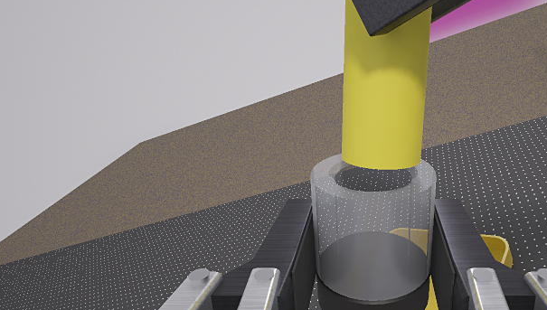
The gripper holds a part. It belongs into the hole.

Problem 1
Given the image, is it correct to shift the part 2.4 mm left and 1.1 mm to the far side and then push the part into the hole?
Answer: No. Tilt the part's back end 2° left and 6° to the near side, pivoting on its tip. Then make that move, and guide it straight in.
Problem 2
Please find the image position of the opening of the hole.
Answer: [373, 171]
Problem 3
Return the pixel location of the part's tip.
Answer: [381, 158]
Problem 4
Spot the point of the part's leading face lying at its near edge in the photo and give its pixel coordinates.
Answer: [381, 169]
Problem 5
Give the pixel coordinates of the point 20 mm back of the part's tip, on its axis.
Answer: [384, 92]
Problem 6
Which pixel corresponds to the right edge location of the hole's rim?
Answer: [412, 171]
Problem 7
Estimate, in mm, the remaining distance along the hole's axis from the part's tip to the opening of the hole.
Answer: 5.1 mm
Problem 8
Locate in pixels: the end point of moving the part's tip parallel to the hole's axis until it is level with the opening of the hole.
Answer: [380, 173]
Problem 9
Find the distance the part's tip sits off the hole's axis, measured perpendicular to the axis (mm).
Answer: 2.6
